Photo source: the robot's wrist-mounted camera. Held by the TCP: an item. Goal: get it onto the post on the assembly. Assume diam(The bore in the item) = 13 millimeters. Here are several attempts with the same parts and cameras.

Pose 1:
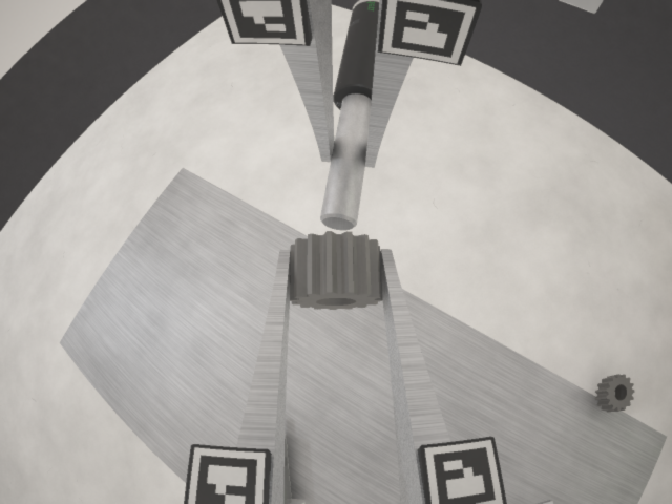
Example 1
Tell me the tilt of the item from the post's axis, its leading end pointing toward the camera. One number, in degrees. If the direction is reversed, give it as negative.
-0.7
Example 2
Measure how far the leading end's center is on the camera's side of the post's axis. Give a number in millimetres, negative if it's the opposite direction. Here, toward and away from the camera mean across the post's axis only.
-2.0
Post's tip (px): [338, 224]
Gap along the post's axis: 7.6 mm

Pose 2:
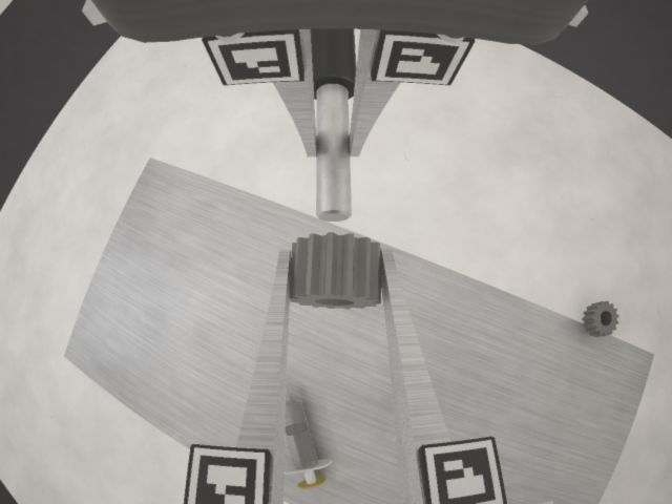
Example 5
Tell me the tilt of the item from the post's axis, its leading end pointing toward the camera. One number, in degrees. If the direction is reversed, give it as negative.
-6.5
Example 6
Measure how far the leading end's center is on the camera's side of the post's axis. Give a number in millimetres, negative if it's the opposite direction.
5.8
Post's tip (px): [334, 217]
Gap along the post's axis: 11.9 mm
